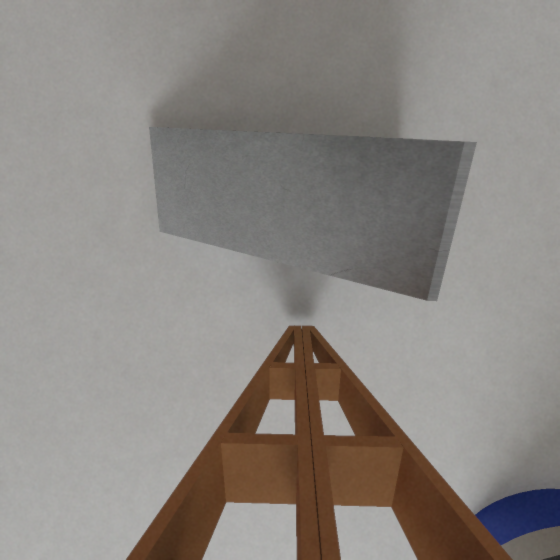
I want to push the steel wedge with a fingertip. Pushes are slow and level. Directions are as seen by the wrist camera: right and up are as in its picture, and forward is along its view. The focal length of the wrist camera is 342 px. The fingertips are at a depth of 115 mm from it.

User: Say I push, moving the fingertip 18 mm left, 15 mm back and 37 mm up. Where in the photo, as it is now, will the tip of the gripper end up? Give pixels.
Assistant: (242, 212)

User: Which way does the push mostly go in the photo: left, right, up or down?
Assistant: up

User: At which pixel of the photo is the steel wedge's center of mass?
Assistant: (311, 196)

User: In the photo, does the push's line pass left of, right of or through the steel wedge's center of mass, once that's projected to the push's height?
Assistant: Left of it

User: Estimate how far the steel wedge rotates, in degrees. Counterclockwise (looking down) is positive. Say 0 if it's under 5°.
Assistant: -24
